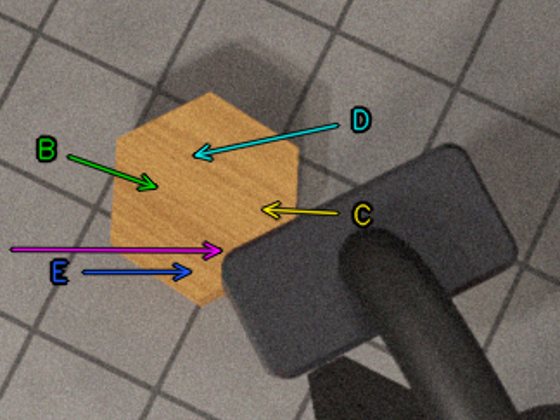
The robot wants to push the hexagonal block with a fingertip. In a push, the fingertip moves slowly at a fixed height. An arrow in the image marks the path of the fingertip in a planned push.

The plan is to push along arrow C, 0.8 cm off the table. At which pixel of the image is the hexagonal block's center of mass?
(205, 203)

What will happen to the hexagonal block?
It slides along with almost no turn.
